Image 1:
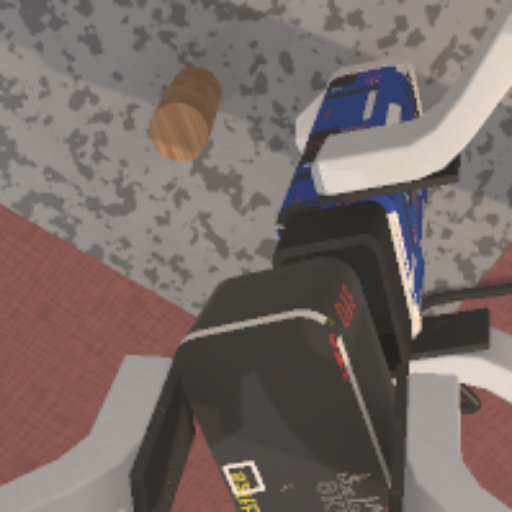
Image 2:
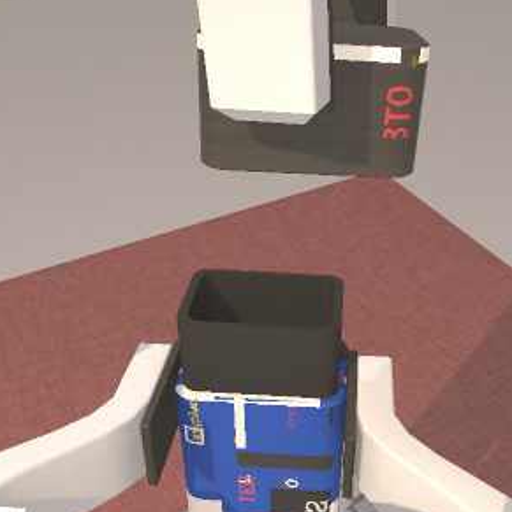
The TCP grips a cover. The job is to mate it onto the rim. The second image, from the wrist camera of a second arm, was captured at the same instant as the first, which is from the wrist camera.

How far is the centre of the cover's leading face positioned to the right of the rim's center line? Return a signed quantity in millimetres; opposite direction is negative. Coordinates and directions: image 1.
-3.2
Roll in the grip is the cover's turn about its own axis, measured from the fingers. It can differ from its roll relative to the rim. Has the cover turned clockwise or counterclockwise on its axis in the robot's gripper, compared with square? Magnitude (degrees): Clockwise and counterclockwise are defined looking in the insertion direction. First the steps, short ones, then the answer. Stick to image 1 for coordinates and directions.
Across its leading end, its midline runs from (241, 376) to (382, 349)
Square in the fingers, that would run from (237, 355) to (385, 371)
So it's rolled about 19° counterclockwise
So: counterclockwise, 19°
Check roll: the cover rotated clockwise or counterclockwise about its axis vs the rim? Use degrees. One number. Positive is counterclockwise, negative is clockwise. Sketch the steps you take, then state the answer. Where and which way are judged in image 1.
Across its leading end, its midline runs from (241, 376) to (382, 349)
Matched to the rim, that would run from (240, 371) to (384, 354)
So it's rolled about 4° counterclockwise
So: +4
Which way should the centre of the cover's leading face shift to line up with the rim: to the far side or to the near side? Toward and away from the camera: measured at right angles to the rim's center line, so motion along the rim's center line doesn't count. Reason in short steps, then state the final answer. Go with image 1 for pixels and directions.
Image 1: leading end at (310, 363), rim at (342, 316)
Image 2: leading end at (307, 152), rim at (263, 298)
Let g be the gap along the axis, d the offset away from image 1's camera, and s the offset to the right in image 1
s ≈ -3.2 mm
In image 1 it looks 7.6 mm out along the axis: 0.49 g + 0.87 d + 0.02 s = 7.6
In image 2 it looks 22.7 mm out along the axis: 0.84 g + 0.28 d - 0.45 s = 22.7
Solving: g = 27.5 mm, d = -6.7 mm
So: far side
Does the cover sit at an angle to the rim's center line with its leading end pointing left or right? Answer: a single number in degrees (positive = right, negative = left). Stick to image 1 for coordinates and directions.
+4
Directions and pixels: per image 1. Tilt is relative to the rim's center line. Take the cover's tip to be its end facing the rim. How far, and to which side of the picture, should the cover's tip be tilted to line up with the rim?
4° to the left
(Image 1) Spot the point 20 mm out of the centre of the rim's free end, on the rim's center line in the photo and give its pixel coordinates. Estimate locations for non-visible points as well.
(329, 378)
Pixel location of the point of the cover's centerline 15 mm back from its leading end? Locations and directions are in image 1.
(288, 421)
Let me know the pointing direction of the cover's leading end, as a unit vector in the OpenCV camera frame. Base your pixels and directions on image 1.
[0.14, -0.49, 0.86]
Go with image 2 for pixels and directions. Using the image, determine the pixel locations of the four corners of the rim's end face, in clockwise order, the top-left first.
(195, 267), (344, 275), (341, 332), (172, 323)
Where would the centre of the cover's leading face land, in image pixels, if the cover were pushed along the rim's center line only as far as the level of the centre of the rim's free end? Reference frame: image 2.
(304, 299)
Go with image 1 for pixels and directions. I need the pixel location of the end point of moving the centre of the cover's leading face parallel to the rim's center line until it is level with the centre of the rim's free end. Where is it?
(330, 279)
